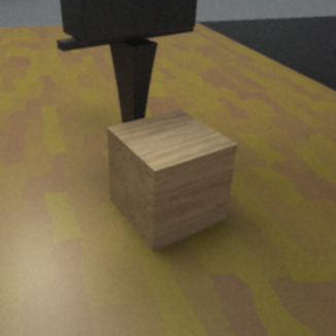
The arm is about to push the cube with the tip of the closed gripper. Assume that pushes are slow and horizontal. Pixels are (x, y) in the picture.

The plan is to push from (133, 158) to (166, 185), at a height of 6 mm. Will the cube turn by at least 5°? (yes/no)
yes

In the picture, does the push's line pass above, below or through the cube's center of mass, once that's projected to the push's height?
Above it
